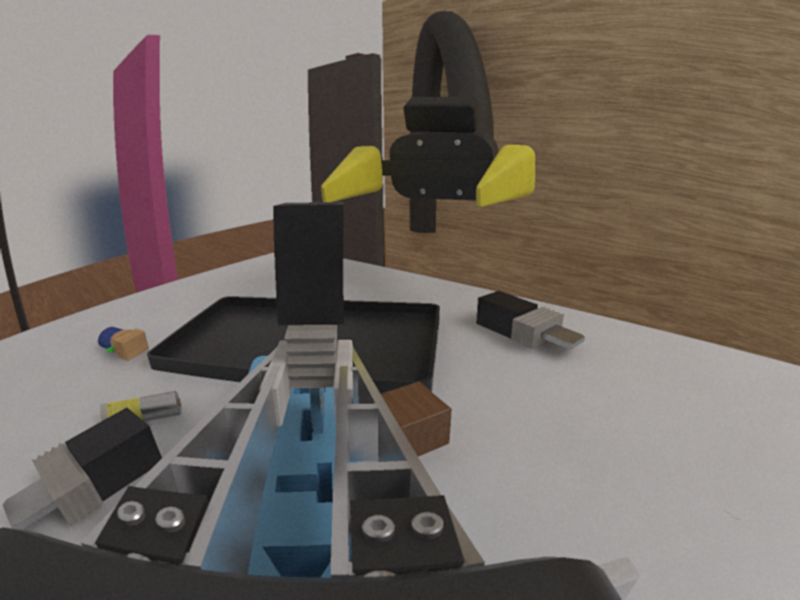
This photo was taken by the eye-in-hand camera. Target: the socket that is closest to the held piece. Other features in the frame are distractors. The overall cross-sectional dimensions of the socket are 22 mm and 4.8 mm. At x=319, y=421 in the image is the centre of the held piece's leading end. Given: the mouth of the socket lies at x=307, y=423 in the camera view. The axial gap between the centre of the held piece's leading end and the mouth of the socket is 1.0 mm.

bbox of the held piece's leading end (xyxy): [313, 410, 324, 433]
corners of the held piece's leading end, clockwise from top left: x=315, y=410, x=324, y=410, x=323, y=433, x=313, y=433
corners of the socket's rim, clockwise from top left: x=302, y=409, x=313, y=408, x=312, y=439, x=300, y=440
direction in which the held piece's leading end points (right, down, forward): [-0.02, 0.96, 0.27]
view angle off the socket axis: 53 deg
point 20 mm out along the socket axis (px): x=301, y=383
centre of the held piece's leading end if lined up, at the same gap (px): x=306, y=421
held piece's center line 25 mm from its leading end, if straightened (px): x=312, y=370
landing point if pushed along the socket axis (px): x=319, y=423
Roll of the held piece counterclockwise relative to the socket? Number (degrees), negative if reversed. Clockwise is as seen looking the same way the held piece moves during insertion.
-1
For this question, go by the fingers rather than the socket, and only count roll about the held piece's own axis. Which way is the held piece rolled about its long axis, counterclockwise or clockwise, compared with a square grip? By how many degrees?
1 deg counterclockwise
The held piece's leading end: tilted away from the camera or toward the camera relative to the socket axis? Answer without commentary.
toward
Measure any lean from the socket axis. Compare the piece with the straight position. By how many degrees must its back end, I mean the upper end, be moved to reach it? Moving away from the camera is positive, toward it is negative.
-5°
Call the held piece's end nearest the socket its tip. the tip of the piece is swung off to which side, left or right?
left
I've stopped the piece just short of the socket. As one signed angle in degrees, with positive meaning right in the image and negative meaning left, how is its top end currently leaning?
3°
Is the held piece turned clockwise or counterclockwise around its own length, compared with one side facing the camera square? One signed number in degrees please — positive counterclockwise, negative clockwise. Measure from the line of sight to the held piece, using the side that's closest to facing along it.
-4
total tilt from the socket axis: 6 deg
